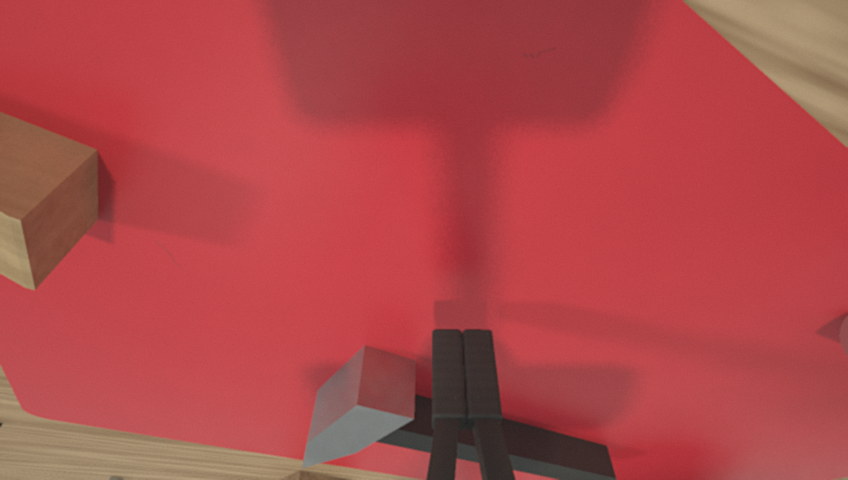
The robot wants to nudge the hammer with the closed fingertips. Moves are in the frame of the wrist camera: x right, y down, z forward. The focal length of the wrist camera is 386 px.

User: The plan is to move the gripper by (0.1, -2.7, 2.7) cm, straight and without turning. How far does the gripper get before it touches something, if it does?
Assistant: About 1.8 cm

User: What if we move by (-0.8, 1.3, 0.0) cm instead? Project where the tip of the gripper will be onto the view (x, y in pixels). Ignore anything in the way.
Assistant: (438, 374)

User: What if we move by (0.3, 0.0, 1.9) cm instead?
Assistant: (463, 325)
